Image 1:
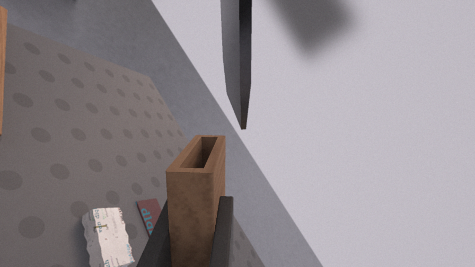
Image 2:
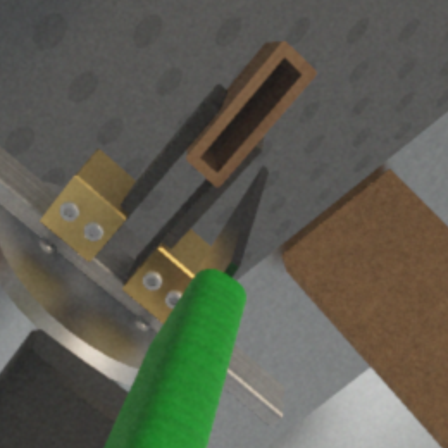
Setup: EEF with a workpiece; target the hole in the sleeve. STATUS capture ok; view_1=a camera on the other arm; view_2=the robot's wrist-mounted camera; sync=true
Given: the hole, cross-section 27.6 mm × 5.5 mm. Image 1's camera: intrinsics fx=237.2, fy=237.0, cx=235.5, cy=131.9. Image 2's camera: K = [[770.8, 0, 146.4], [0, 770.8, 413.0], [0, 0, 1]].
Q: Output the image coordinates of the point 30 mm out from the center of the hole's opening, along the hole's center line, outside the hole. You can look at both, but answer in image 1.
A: [200, 33]
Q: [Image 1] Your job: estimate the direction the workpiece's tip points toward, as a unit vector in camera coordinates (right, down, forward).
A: [0.02, 0.89, 0.45]
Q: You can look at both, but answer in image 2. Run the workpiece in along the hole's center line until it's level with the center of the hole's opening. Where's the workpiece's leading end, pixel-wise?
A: [236, 194]
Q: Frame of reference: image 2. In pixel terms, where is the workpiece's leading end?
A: [239, 205]
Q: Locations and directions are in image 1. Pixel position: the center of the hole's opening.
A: [202, 149]
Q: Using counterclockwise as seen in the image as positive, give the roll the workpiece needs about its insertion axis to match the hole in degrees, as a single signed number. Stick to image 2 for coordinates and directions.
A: -11.0
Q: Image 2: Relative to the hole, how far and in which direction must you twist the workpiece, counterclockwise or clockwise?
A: Twist it 11.0° clockwise.
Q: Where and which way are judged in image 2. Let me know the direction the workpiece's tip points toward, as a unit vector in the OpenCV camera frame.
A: [0.22, -0.56, 0.80]
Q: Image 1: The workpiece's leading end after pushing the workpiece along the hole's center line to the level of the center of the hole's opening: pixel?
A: [233, 170]
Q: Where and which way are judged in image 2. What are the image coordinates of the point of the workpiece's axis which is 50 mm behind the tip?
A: [201, 308]
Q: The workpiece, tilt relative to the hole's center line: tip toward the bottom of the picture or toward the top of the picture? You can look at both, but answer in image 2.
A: Up
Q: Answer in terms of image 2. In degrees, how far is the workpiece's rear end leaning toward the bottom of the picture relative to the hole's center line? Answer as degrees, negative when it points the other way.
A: +9.2
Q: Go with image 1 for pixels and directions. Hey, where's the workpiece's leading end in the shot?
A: [234, 108]
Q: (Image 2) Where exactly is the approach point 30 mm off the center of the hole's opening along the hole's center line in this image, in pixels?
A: [259, 130]
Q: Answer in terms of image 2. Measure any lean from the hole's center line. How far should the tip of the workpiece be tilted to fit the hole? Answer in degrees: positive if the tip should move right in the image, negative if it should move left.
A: -9.5°
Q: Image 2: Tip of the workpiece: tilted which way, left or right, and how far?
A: 9.5° to the right
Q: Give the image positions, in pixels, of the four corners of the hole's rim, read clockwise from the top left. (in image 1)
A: [201, 136], [217, 137], [203, 168], [178, 167]
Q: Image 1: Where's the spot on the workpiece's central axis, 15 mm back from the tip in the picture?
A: [232, 27]
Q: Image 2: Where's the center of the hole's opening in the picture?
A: [249, 117]
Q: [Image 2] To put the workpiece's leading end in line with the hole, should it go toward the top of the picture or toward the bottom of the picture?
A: Up
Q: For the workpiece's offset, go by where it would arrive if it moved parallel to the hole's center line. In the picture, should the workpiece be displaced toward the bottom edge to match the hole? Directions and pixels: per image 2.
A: No
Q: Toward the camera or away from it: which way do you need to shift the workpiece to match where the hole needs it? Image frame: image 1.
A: Away
